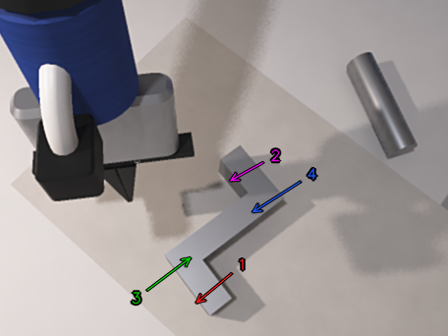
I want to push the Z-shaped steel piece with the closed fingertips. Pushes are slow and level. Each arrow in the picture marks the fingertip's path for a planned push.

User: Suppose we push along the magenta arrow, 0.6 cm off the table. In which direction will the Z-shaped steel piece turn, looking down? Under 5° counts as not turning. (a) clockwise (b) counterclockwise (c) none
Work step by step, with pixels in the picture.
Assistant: The push goes from (263, 162) to (230, 180).
In the picture, it goes mostly left.
The center of mass is at (224, 229).
The push's line passes above the center of mass.
Pushing left, above the center of mass, turns it counterclockwise.
Answer: b
